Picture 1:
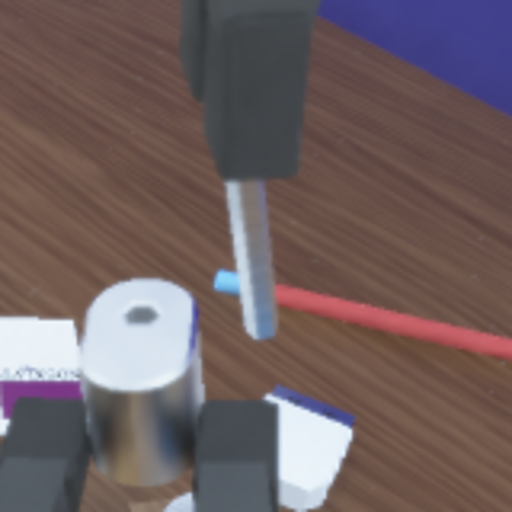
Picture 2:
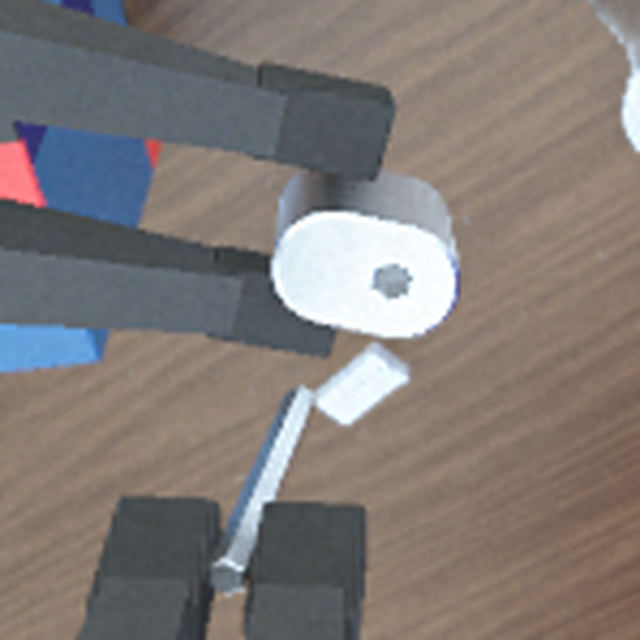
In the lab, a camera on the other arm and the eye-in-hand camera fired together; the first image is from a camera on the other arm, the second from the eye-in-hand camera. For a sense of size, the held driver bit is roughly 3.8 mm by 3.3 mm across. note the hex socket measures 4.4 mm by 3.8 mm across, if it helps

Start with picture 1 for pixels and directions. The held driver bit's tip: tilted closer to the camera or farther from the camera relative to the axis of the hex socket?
farther
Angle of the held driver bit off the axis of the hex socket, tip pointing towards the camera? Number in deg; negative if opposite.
-9
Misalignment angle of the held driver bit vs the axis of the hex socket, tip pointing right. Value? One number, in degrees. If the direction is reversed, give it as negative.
+5
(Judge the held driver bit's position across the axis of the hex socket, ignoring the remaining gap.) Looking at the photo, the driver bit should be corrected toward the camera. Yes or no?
No
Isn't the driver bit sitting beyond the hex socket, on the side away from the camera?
No
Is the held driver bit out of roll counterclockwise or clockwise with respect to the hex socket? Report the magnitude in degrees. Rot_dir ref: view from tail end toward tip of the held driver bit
Hard to tell from this view: somewhere between 6° counterclockwise and 36° counterclockwise. A closer look or another angle would help.
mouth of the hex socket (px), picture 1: [141, 312]
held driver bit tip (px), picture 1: [262, 329]
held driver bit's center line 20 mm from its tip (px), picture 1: [246, 194]
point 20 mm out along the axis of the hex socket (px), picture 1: [128, 167]
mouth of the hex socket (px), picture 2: [393, 284]
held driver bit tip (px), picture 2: [301, 400]
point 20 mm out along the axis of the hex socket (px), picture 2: [399, 372]
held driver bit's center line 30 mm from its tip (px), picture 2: [246, 528]
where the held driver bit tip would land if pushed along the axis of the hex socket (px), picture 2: [301, 386]
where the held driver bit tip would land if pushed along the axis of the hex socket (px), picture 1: [263, 350]
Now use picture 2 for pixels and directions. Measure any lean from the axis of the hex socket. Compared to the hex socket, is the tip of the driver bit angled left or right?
Right.
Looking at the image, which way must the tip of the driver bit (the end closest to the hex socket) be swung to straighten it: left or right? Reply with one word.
left
